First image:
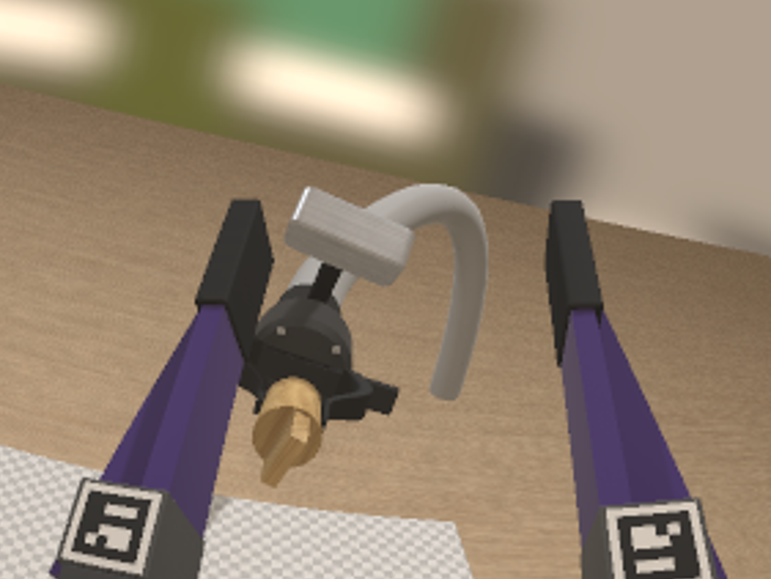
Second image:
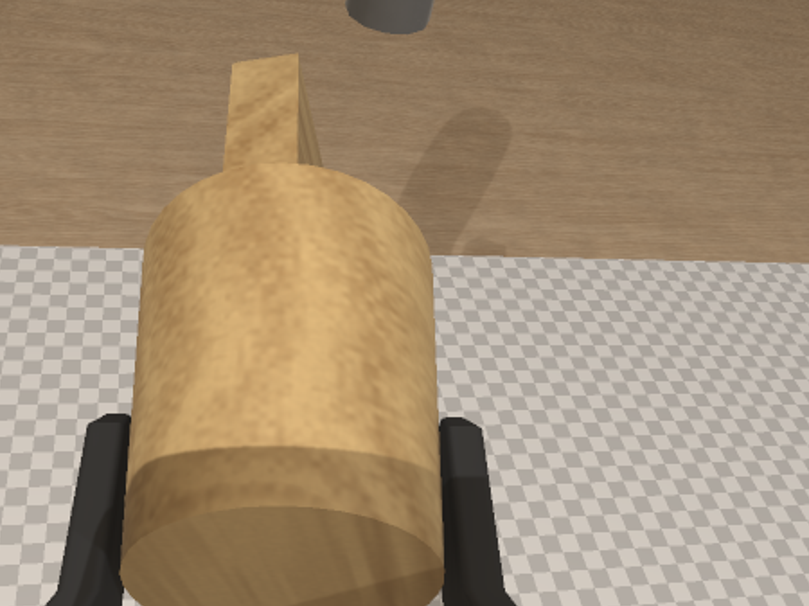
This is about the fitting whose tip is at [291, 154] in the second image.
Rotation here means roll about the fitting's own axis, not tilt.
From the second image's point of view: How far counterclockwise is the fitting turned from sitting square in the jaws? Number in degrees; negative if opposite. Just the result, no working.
12
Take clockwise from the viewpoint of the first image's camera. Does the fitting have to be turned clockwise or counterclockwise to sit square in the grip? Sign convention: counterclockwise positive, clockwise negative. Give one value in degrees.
12
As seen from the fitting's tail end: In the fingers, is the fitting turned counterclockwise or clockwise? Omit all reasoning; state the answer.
Counterclockwise
